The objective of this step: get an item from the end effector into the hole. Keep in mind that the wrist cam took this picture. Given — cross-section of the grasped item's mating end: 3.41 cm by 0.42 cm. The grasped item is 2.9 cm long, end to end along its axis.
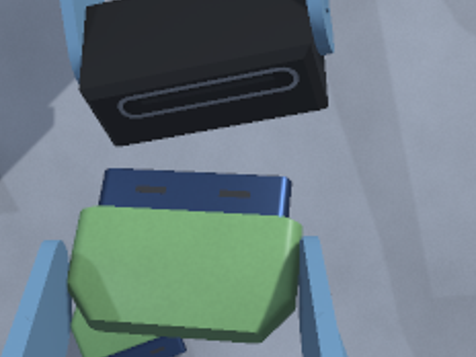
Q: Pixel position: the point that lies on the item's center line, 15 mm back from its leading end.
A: (185, 253)

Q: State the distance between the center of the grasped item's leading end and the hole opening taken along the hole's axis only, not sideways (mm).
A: 24 mm

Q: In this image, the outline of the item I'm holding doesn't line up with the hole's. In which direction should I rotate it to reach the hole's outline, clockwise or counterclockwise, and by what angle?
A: Counterclockwise, 9°.

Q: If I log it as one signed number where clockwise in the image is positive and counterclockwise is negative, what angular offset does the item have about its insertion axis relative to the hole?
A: 9°

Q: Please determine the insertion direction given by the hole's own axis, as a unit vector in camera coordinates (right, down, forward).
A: [-0.01, -0.87, 0.50]

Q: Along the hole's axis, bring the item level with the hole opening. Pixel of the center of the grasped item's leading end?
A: (197, 75)

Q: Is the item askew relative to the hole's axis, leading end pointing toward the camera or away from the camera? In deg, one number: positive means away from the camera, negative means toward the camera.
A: -7

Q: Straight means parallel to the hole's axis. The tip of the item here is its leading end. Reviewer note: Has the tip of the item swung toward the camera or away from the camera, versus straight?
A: The tip has swung 7° toward the camera.

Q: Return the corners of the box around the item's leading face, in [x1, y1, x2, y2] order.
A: [105, 167, 290, 186]

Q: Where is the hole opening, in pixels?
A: (206, 93)

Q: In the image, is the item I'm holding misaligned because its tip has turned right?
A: Yes

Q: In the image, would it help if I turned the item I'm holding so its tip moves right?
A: No

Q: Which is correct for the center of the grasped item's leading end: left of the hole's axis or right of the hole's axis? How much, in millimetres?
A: left, 2 mm

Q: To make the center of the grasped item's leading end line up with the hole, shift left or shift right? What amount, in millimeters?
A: right, 2 mm

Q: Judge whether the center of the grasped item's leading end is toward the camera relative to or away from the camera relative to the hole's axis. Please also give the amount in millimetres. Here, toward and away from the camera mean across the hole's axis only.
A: toward, 5 mm

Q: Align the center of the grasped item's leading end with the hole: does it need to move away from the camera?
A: yes

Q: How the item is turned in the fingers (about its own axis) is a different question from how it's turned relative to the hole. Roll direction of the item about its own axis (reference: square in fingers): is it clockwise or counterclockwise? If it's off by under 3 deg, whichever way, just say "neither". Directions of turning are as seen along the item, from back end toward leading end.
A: counterclockwise

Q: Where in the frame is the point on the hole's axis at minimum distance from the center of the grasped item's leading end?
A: (206, 193)

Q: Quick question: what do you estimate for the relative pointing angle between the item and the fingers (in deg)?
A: 33 deg

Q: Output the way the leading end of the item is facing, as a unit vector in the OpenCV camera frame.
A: [0.12, -0.91, 0.40]

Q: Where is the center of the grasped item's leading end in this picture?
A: (197, 176)
